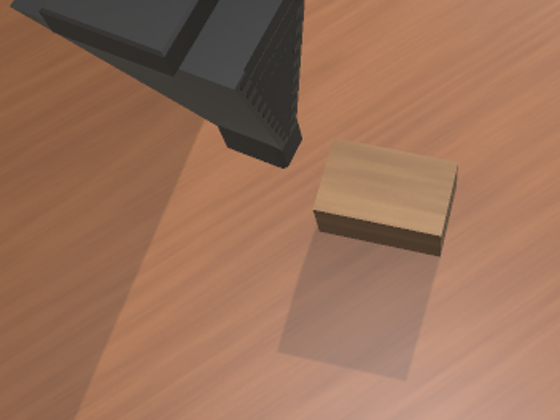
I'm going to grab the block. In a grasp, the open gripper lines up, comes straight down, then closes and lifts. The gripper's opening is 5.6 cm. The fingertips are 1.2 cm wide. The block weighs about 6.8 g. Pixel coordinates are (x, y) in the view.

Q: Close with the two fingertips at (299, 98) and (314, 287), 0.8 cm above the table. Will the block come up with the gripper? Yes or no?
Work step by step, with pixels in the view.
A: Way in: clear.
The fingers overlap it by 0.8 cm from their tips.
They only catch its edge, so the first finger pushes it aside.
Answer: No
